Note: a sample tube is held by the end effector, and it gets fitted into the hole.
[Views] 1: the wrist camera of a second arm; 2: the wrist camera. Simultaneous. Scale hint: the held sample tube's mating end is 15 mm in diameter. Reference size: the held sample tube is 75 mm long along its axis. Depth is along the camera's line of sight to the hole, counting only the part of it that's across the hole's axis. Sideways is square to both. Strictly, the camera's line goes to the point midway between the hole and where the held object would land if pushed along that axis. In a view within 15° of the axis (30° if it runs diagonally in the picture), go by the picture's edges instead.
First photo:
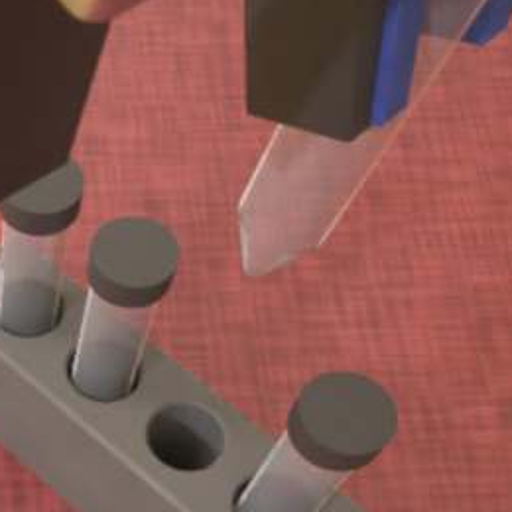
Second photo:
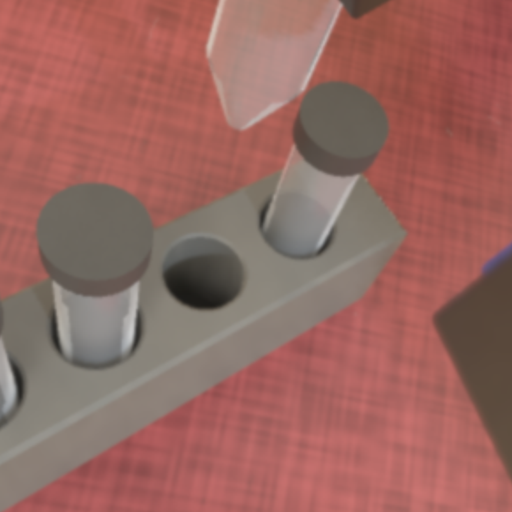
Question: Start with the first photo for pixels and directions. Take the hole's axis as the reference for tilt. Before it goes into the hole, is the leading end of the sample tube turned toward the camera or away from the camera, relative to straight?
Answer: away

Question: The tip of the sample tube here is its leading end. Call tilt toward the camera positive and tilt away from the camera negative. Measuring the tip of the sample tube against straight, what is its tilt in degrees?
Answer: -2°

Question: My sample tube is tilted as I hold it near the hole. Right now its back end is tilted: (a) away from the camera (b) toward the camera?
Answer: b

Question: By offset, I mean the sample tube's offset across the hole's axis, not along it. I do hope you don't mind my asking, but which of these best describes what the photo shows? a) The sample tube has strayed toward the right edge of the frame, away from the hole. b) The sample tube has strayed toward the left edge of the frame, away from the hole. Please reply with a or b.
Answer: b

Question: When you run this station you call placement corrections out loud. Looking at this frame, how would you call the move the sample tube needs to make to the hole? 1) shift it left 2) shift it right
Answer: 2

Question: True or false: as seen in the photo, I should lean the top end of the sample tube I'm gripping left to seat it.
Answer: True
